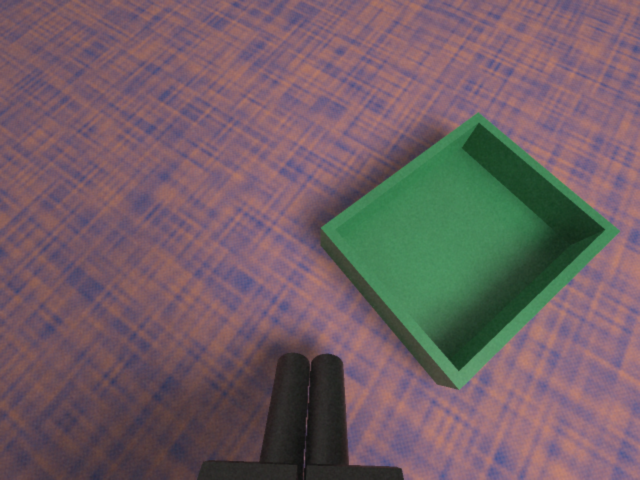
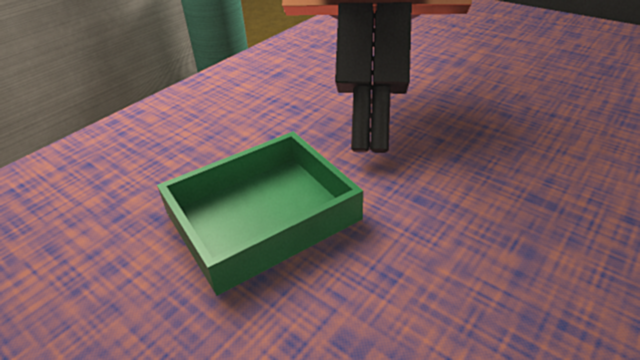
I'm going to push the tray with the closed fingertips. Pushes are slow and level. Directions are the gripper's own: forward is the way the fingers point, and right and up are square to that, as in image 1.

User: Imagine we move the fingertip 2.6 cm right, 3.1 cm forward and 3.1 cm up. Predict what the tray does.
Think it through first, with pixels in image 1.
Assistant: The push goes from [310, 362] to [378, 248].
In image 1, it goes mostly up.
The center of mass is at [455, 241]. Projected to the push's height, it's at [460, 238].
The push's line passes left of the center of mass.
Pushing up, left of the center of mass, turns it clockwise.
Answer: It slides, and turns clockwise by about 10° (seen from above).
